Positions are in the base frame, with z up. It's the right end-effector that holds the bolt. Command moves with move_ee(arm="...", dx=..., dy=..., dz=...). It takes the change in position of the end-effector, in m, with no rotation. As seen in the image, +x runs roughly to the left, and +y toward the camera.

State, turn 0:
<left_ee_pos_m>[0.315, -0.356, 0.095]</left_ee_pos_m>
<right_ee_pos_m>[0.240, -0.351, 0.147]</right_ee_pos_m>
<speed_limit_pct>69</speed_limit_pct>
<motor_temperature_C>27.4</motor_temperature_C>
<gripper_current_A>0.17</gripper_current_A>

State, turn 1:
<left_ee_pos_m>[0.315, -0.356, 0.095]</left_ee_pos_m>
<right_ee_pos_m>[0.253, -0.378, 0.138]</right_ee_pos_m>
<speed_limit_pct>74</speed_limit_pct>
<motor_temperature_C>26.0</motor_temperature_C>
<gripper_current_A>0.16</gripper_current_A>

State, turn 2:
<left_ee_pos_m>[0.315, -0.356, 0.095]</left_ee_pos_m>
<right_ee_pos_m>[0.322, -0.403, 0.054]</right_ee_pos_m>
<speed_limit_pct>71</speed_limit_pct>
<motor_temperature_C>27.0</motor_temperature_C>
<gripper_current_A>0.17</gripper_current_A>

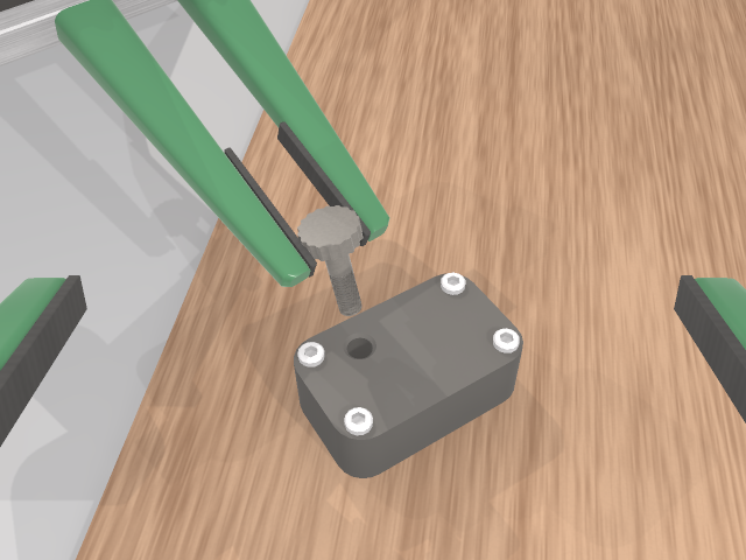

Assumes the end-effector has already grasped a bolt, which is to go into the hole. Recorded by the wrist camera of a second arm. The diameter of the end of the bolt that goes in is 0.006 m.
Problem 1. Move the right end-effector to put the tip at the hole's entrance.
move_ee(arm="right", dx=-0.002, dy=0.001, dz=-0.014)
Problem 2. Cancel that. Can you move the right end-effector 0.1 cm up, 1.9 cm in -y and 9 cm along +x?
move_ee(arm="right", dx=0.090, dy=-0.019, dz=0.001)
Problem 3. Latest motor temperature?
27.0 C
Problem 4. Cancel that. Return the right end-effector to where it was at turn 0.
move_ee(arm="right", dx=-0.082, dy=0.052, dz=0.093)
